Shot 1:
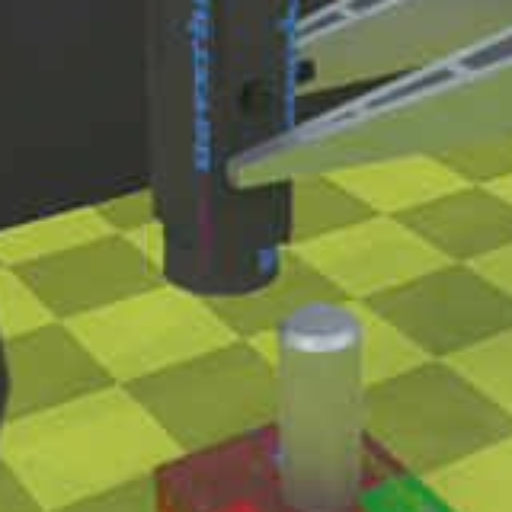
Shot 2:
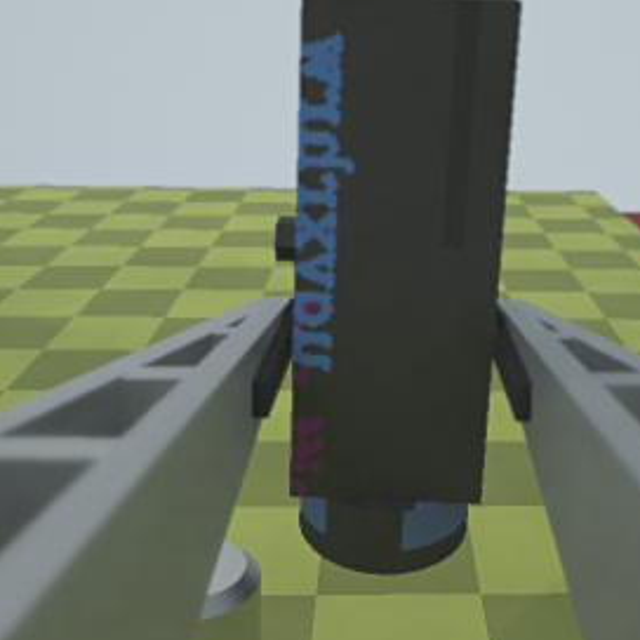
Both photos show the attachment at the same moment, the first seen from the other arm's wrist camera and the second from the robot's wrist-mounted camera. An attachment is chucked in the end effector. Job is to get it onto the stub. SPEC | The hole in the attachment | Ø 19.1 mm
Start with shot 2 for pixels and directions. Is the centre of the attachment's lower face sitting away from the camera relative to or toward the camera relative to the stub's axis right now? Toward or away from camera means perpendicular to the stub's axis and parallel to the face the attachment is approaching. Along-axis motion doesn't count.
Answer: away
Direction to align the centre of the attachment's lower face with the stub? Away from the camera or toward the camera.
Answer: toward
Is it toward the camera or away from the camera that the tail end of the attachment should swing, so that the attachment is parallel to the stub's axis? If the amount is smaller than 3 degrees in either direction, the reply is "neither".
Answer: away
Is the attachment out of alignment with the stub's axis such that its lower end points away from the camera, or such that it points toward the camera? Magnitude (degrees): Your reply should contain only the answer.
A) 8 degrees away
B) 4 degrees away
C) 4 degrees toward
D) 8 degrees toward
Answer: B
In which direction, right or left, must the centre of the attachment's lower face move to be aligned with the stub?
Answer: left
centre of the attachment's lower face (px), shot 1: (221, 271)
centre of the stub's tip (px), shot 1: (318, 320)
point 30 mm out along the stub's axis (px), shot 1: (317, 187)
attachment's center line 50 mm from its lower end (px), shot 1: (219, 41)
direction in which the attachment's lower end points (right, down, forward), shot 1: [-0.03, 0.87, 0.49]
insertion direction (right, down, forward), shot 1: [0.01, 0.84, 0.55]
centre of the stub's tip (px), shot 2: (195, 566)
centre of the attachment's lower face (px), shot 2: (383, 520)
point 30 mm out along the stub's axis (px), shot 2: (190, 359)
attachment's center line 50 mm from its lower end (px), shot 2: (400, 192)
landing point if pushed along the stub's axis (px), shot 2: (383, 533)
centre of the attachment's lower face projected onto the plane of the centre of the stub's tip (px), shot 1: (221, 279)
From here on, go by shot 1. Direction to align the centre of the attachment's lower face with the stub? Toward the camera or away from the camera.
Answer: toward
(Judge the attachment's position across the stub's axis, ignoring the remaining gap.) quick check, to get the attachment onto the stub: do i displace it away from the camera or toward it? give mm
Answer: toward the camera, 18.0 mm
